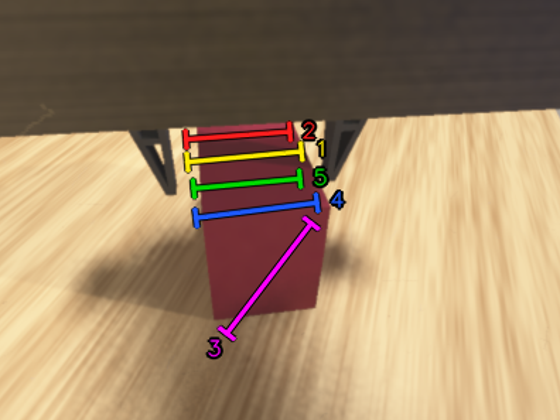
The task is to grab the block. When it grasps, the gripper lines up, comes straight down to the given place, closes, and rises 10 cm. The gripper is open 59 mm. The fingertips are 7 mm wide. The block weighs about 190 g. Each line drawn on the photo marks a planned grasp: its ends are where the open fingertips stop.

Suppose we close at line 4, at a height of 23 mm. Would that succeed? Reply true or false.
true
